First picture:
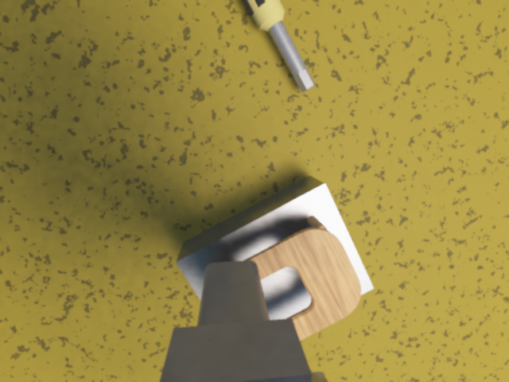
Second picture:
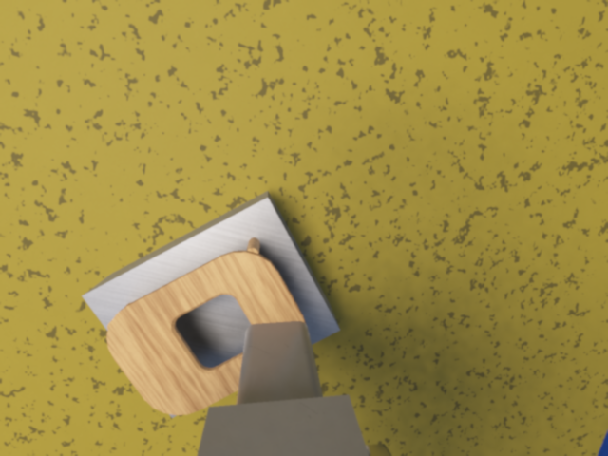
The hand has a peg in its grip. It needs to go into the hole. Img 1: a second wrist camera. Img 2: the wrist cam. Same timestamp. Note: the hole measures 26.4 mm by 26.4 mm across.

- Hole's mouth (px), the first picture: (280, 298)
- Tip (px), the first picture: (232, 285)
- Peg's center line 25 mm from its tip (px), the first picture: (233, 319)
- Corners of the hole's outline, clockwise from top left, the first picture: (244, 289), (293, 264), (316, 306), (269, 331)
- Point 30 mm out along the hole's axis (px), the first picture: (295, 342)
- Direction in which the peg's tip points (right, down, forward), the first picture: [-0.10, -0.21, 0.97]
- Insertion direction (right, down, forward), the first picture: [-0.10, -0.21, 0.97]
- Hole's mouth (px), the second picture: (216, 334)
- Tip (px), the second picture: (277, 350)
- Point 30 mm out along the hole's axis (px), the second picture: (202, 384)
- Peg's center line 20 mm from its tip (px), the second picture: (279, 382)
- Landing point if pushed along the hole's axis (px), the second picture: (277, 350)
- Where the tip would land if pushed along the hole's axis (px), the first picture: (232, 285)
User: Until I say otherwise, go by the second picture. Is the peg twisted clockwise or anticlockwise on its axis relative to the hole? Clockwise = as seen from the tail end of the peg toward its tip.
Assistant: Clockwise
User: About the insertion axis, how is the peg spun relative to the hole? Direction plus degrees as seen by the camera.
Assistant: CW 26°
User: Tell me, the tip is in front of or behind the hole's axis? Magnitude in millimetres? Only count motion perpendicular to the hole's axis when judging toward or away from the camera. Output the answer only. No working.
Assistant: Behind, 5.0 mm
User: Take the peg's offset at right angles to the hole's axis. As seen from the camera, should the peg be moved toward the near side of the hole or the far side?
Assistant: near
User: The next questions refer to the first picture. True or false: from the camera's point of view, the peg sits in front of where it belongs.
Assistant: True
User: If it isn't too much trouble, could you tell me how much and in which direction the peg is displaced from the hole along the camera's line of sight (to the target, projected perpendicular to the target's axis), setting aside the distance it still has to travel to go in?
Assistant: 12.2 mm toward the camera
